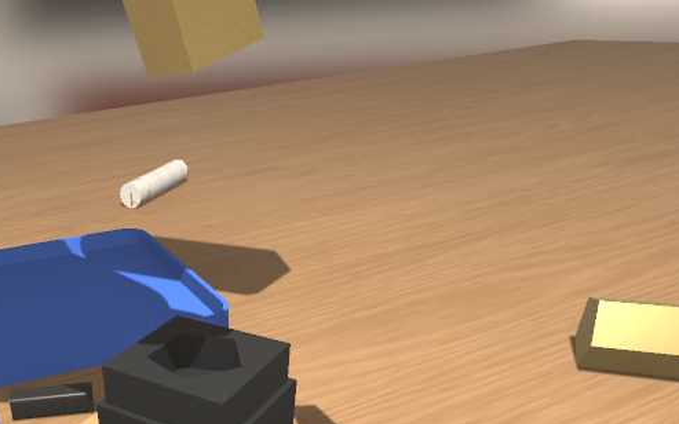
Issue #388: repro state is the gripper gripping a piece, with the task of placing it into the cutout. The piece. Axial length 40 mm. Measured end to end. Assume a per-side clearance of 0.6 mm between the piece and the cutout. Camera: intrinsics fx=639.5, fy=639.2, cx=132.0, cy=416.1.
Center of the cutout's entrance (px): (196,354)
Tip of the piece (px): (207,53)
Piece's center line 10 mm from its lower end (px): (193,1)
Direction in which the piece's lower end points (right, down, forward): [0.36, 0.74, 0.57]
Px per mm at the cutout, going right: 3.5
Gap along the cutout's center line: 74.6 mm
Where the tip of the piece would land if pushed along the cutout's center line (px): (209,358)
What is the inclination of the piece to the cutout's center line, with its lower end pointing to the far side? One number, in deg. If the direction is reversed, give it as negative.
5.5
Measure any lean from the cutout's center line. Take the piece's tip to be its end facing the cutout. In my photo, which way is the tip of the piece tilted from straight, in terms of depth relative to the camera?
Away from the camera
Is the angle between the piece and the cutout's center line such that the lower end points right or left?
Right
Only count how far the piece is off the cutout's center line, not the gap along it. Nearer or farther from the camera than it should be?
nearer
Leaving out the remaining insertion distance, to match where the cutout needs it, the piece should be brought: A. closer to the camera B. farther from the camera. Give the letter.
B
